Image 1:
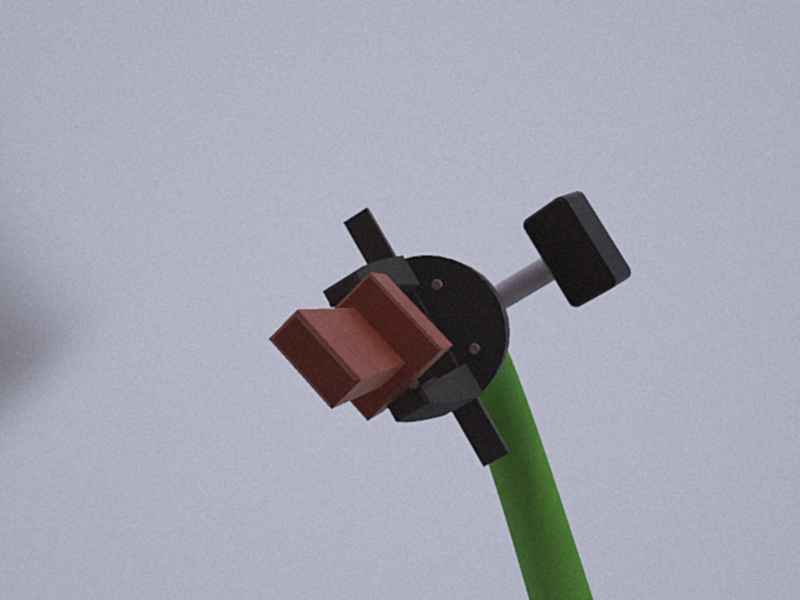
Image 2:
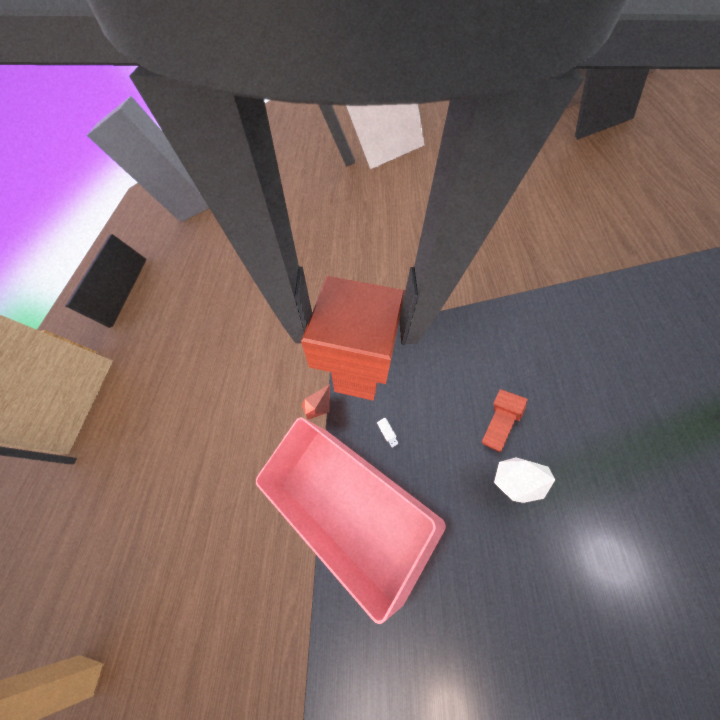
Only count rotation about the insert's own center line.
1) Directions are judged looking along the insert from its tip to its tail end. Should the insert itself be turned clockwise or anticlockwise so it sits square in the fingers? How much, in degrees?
Clockwise, 13 degrees
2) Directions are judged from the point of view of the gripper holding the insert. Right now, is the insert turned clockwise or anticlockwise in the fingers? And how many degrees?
Clockwise, 13 degrees
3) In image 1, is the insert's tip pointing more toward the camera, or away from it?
Toward
